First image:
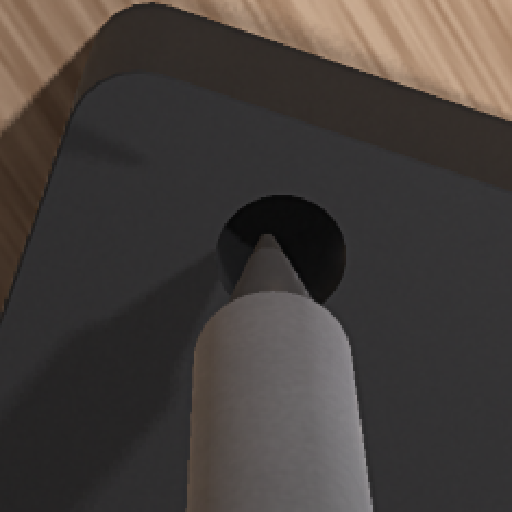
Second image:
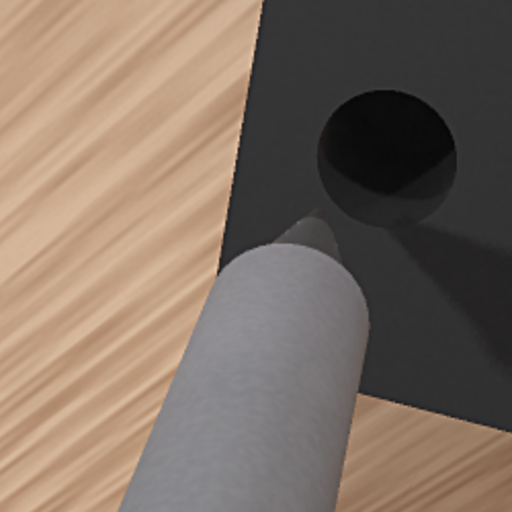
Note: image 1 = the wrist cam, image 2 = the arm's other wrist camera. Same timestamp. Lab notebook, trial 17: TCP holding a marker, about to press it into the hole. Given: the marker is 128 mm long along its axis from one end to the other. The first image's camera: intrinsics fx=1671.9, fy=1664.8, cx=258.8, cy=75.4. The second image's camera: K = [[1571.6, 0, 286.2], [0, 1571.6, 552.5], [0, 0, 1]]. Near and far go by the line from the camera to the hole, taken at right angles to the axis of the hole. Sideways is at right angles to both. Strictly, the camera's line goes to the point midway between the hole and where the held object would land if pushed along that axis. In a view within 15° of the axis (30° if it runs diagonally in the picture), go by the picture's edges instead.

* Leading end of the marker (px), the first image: [266, 239]
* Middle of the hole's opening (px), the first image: [280, 257]
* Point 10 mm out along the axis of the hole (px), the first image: [284, 290]
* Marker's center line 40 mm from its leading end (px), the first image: [275, 437]
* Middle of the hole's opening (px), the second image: [386, 160]
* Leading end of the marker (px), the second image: [319, 214]
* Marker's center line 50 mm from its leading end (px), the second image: [249, 446]
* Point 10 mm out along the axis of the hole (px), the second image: [372, 192]
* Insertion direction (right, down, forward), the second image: [0.20, -0.53, 0.83]
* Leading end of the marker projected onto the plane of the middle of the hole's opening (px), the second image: [335, 182]
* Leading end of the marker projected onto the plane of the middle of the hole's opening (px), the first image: [264, 209]
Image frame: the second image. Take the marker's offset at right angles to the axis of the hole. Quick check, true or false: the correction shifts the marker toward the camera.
True
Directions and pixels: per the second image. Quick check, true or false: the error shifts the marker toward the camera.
False
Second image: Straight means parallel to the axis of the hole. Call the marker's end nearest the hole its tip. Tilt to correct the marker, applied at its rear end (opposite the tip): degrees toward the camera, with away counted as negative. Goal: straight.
-2°
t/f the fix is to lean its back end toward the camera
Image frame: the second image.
false
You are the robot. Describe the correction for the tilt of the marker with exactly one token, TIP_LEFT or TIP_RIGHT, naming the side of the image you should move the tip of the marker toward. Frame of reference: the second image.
TIP_RIGHT
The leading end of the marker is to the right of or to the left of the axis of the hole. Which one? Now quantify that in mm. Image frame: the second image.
Left, 3.8 mm
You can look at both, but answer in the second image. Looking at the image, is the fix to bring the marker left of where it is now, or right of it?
The fix is to bring it right.
